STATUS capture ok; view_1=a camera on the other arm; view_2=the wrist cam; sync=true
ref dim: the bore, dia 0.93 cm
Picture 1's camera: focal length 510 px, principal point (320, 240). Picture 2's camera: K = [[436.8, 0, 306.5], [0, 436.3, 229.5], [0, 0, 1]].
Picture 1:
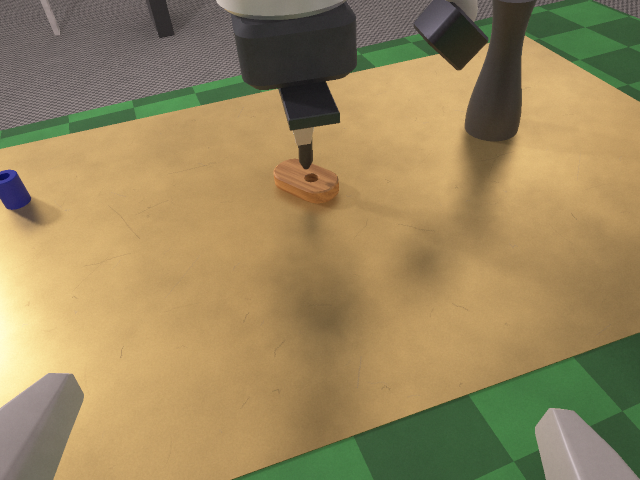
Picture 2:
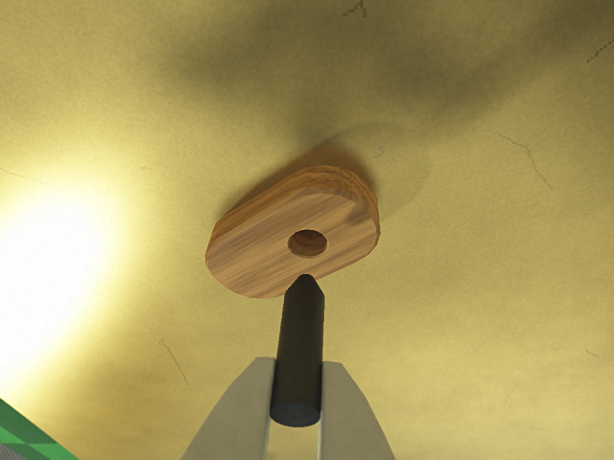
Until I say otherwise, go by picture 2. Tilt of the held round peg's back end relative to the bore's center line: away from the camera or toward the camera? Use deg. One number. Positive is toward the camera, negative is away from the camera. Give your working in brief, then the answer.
If it were straight, the held round peg would be seen about 51° from end-on
It's seen about 47° from end-on
Its back end leans 51 - 47 = 4° toward the camera, so its tip points away from the camera
So: 4
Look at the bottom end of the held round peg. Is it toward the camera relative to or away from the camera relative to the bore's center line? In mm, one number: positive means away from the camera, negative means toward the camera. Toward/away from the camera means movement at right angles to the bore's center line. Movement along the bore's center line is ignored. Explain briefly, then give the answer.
Picture 2: tip at (306, 279), bore at (308, 244)
Picture 1: tip at (306, 167), bore at (311, 177)
Let g be the gap along the axis, d the offset away from picture 2's camera, and s the offset to the right in picture 2
s ≈ 0.0 mm
In picture 2 it looks 8.2 mm out along the axis: 0.72 g + 0.69 d = 8.2
In picture 1 it looks -2.9 mm across the axis (right is positive): -0.99 d + 0.12 s = -2.9
Solving: g = 8.6 mm, d = 2.9 mm
So: 2.9
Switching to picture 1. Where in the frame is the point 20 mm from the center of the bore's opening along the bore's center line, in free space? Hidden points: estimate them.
(309, 151)
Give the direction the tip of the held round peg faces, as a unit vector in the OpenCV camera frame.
[0.01, 0.74, 0.67]
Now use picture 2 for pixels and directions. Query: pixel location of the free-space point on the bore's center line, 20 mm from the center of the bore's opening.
(303, 313)
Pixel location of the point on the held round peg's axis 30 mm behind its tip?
(295, 403)
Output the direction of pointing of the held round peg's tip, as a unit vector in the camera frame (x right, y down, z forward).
[0.06, -0.65, 0.75]
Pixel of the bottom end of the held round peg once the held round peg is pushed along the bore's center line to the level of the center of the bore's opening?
(307, 252)
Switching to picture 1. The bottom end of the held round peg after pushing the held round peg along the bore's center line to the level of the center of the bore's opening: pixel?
(307, 178)
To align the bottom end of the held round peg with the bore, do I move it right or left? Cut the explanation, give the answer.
Right
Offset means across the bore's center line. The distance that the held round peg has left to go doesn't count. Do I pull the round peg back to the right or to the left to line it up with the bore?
right
